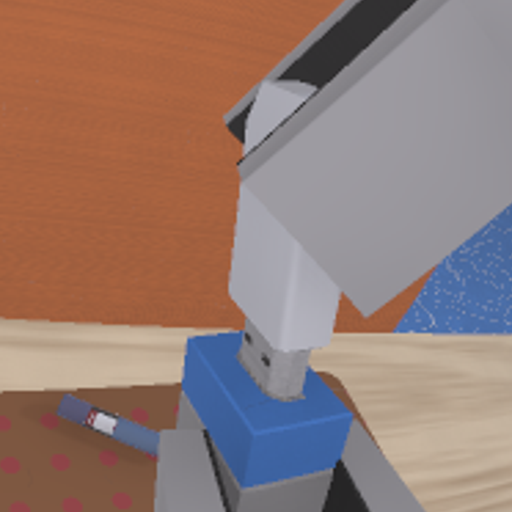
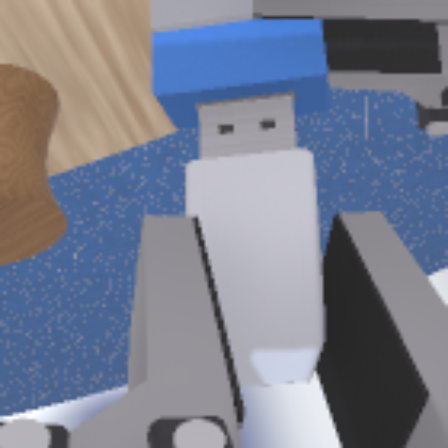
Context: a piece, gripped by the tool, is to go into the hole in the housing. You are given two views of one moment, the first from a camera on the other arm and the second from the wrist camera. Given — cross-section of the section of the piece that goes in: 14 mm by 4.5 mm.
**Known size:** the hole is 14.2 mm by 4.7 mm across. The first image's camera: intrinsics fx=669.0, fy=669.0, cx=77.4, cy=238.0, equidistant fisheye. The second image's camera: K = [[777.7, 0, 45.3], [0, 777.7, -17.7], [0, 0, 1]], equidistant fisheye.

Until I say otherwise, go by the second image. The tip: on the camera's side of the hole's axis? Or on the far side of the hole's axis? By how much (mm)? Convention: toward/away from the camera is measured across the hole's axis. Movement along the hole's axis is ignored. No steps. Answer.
0 mm

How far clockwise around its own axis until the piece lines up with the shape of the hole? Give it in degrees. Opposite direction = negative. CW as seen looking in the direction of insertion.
-1

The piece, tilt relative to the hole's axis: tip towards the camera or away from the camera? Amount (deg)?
0°
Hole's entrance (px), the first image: (266, 372)
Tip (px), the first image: (266, 371)
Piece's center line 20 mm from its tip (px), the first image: (287, 247)
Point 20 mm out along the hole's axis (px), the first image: (287, 248)
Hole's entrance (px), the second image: (246, 104)
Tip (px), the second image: (246, 105)
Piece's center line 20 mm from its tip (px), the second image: (254, 235)
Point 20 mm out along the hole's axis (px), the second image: (254, 234)
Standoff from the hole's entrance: 0 mm
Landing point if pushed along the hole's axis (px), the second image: (246, 104)
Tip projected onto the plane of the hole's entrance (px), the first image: (266, 372)
